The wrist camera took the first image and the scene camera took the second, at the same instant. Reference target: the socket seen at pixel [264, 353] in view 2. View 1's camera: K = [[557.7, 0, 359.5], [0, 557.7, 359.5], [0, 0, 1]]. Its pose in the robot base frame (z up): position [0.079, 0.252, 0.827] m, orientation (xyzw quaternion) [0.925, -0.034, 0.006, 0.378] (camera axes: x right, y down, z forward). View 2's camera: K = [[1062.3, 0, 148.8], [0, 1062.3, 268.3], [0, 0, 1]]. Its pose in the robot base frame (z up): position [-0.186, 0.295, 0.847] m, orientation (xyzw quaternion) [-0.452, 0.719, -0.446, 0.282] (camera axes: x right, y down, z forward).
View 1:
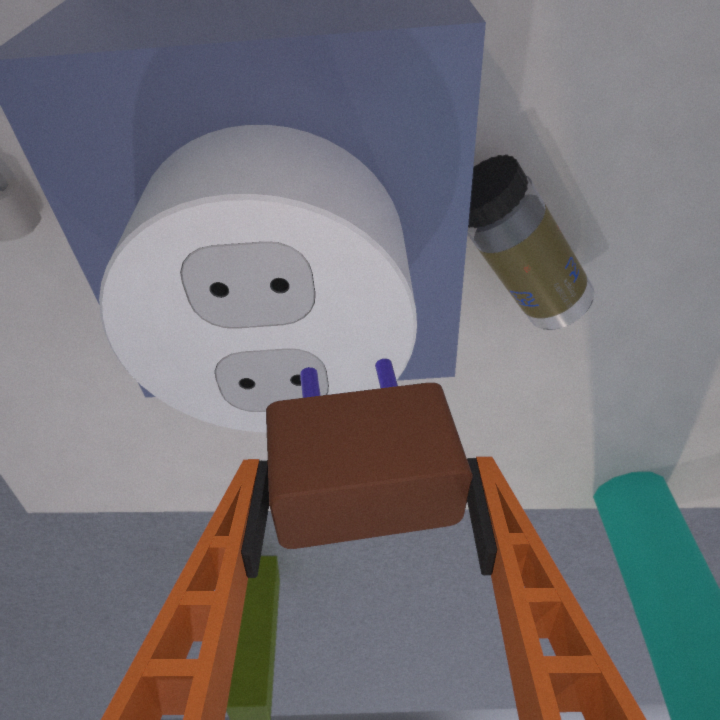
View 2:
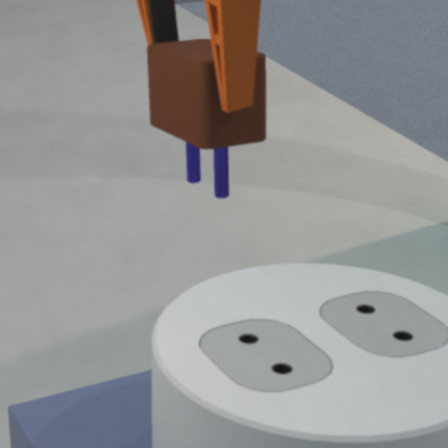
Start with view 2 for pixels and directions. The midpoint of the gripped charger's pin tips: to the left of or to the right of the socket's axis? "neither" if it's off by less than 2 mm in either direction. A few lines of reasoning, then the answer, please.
Tip at [207, 189], socket at [264, 353]
Gap along the axis ≈ 42.0 mm
Pushed straight in, it lands at [204, 312]
Its miss has a component of 61.4 px to the left
Scale that way ≈ 3.28 px/mm
Offset = 61.4 / 3.28 = 18.7 mm
Answer: Left
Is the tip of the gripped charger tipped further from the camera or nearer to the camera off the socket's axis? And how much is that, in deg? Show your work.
If it were straight, the gripped charger would be seen about 68° from end-on
It's seen about 74° from end-on
Its tail end leans 74 - 68 = 6° further from the camera, so its tip points nearer to the camera
Answer: Nearer, 6°
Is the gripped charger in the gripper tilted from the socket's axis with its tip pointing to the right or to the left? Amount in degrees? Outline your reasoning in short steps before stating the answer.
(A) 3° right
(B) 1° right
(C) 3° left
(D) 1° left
Tip at [207, 189]
30 mm back along its center line: [205, 89]
If it were straight, that would be at [209, 92]
The difference has a component of 5.2 px to the left
At about 3.48 px/mm, that's 5.2 / 3.48 = 1.5 mm
Its tail end leans asin(1.5 / 30) = 3° that way, so its tip points to the right
Answer: A
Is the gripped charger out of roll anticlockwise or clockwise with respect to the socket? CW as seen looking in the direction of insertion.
Clockwise
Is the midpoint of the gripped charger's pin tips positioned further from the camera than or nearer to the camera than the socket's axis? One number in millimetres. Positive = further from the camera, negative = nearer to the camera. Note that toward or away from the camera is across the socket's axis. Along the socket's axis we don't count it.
23.5
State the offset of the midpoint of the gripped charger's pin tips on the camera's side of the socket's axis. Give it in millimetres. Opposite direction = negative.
-23.5
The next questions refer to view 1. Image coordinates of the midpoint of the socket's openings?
[249, 287]
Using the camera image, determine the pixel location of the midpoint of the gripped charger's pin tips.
[346, 367]
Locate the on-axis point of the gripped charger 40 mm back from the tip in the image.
[371, 506]
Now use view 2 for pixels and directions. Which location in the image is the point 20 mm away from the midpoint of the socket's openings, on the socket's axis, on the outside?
[267, 293]
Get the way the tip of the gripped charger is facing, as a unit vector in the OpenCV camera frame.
[0.04, 0.94, 0.35]
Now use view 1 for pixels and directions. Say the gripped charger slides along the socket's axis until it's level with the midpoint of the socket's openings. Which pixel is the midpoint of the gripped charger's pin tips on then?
[343, 270]
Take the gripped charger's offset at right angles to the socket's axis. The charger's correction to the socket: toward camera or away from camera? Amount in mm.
Away from camera, 9.9 mm.
